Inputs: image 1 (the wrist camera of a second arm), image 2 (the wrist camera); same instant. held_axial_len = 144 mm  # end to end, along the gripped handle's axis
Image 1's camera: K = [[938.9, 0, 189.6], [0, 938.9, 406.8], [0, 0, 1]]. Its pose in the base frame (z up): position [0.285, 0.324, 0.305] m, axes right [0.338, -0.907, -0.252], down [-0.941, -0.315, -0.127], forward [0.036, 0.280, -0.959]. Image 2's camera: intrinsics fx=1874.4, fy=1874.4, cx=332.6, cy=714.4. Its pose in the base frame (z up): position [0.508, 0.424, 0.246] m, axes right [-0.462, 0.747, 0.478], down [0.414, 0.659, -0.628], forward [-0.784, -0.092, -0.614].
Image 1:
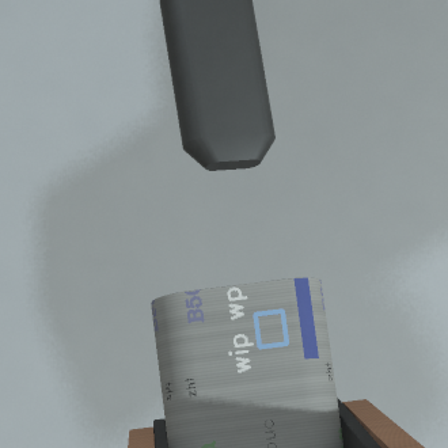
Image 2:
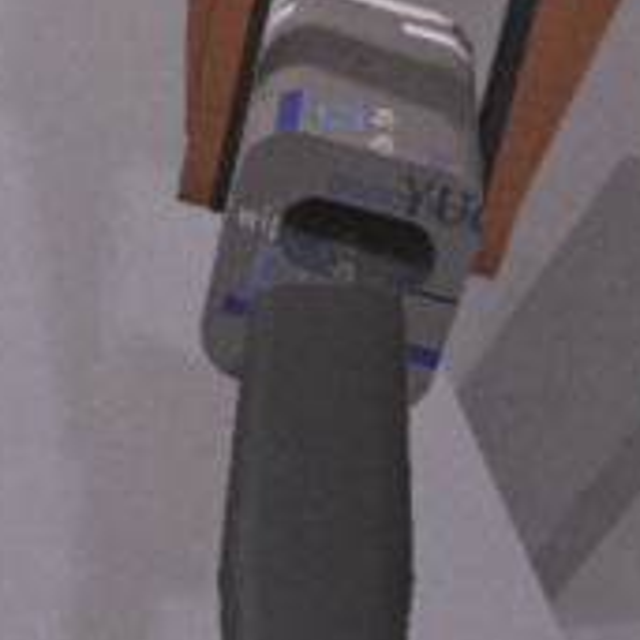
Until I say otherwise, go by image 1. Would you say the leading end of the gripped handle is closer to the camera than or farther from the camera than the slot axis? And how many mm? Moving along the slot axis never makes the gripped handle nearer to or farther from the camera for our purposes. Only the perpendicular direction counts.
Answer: 2.5 mm closer
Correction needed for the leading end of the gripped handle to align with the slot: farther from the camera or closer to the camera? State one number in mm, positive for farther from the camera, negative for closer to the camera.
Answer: 2.5
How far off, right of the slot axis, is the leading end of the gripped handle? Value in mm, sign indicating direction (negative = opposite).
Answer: 3.6
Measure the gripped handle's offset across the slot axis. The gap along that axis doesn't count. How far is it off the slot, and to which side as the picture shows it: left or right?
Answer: 3.6 mm to the right
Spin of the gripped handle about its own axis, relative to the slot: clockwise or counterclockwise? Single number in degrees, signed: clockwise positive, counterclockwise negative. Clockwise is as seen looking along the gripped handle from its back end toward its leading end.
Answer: -13.7
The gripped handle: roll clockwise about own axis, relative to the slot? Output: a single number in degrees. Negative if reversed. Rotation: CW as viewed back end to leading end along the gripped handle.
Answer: -13.7
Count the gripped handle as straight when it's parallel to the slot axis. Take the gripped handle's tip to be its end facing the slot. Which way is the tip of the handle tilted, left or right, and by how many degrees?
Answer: Right, 1.9 degrees
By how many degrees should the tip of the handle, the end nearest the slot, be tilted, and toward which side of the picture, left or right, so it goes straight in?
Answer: 1.9° to the left
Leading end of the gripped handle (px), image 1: [233, 165]
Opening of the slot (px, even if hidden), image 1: [229, 298]
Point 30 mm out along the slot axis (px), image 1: [208, 133]
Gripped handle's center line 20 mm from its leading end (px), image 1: [215, 56]
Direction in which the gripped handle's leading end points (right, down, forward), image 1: [0.15, 0.98, -0.09]
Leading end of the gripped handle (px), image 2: [326, 300]
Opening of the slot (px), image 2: [356, 246]
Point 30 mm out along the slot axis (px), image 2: [348, 362]
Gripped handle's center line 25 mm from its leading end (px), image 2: [322, 419]
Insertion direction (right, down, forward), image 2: [0.04, -0.61, 0.79]
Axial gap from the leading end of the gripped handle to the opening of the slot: 22.8 mm
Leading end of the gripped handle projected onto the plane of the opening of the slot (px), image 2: [334, 216]
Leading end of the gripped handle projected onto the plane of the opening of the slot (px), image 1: [249, 293]
